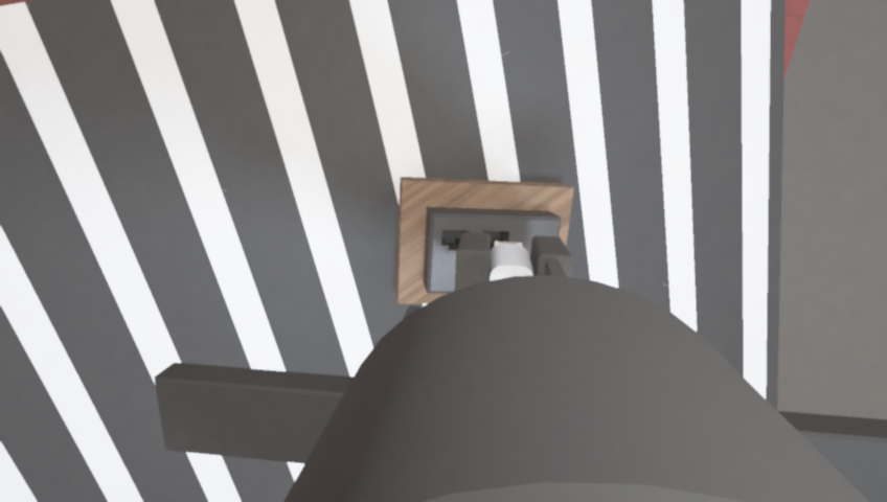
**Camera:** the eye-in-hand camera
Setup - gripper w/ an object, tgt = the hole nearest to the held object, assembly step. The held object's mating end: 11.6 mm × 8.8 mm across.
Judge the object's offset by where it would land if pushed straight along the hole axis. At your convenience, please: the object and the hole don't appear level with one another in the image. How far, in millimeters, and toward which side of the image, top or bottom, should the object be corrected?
Toward the top, 2 mm

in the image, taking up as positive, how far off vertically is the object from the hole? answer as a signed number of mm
-2 mm

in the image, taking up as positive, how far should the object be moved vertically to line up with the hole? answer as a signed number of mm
+2 mm

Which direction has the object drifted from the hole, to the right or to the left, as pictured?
It has drifted to the right.

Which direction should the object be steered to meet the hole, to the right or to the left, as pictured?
It should be steered to the left.

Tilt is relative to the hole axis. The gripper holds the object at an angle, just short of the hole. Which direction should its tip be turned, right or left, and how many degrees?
Left, 15 degrees
